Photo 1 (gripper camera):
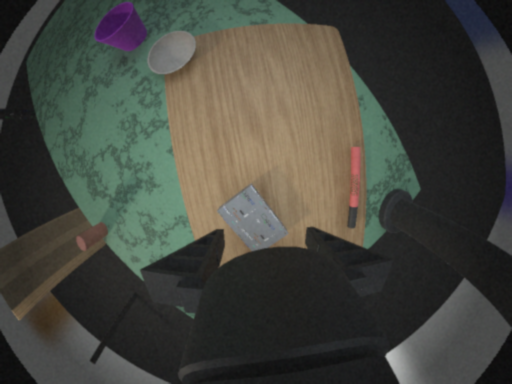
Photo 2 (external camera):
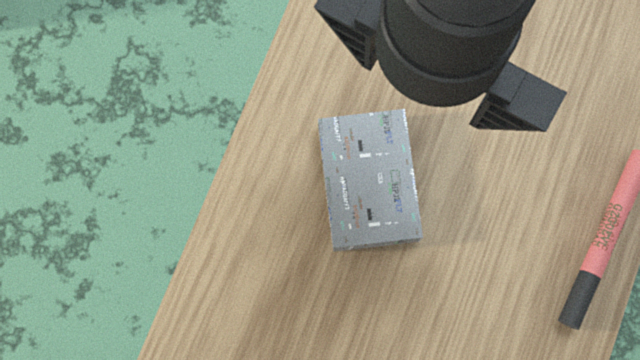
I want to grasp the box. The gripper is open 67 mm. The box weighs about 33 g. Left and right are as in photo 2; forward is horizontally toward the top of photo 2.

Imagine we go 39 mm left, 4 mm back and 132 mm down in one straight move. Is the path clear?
No
